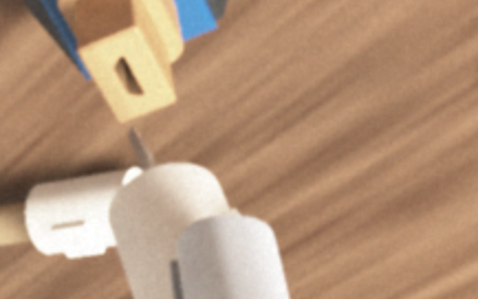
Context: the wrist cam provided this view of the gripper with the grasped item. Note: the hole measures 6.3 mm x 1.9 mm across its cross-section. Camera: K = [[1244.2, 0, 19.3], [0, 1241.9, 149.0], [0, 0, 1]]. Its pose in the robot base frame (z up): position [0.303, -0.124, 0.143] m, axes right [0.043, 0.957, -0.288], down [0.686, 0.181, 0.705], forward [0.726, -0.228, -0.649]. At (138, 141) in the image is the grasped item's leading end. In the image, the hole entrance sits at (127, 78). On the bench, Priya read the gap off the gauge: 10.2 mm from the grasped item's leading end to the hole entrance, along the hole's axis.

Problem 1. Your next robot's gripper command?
Swing the grasped item's tail end 10.5° left and 5.7° closer to the camera, pivoting on its tip. Shift the grasped item 1.6 mm closer to the camera. Then guide it straight in.

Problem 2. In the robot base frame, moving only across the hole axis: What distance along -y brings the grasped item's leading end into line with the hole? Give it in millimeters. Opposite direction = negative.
0.6

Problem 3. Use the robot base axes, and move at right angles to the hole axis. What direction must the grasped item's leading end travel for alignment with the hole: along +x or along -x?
-x

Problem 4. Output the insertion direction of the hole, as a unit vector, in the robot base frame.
[0.14, -0.29, -0.95]

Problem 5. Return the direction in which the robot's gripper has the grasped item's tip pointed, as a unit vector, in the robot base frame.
[0.06, -0.47, -0.88]
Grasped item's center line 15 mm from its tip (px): (176, 236)
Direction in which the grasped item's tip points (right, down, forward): [-0.19, -0.66, 0.72]
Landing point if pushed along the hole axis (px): (131, 88)
